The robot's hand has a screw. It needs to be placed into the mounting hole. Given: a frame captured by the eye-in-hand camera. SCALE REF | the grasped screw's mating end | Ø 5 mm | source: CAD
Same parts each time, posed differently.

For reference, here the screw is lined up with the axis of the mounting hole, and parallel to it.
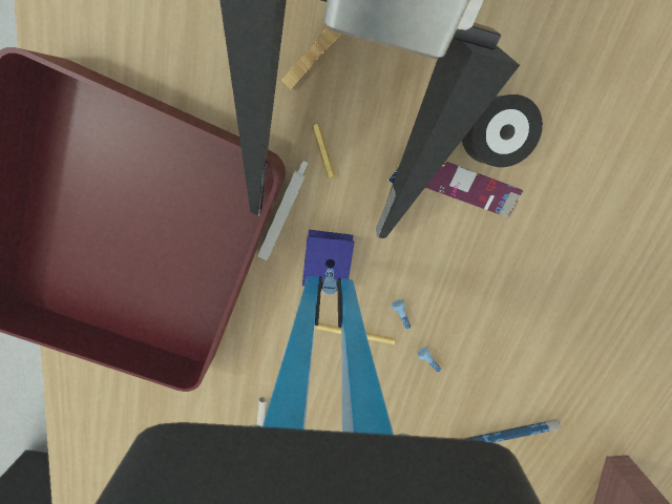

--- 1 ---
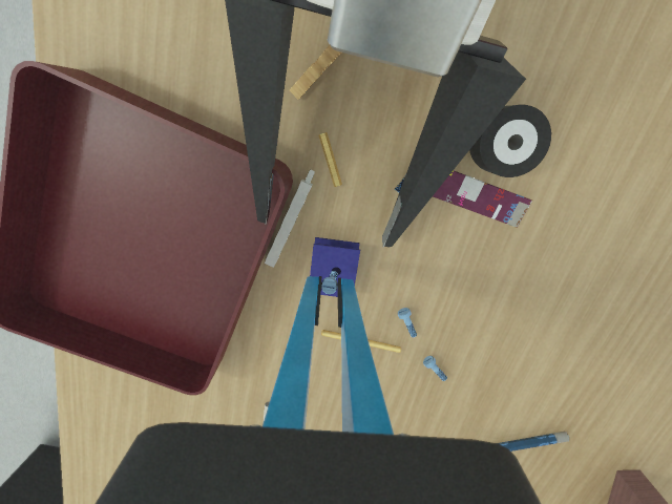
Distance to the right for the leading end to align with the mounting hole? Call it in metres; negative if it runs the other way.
+0.0012
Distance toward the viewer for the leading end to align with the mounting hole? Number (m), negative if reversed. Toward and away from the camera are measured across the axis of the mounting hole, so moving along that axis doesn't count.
-0.0033
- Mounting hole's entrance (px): [336, 271]
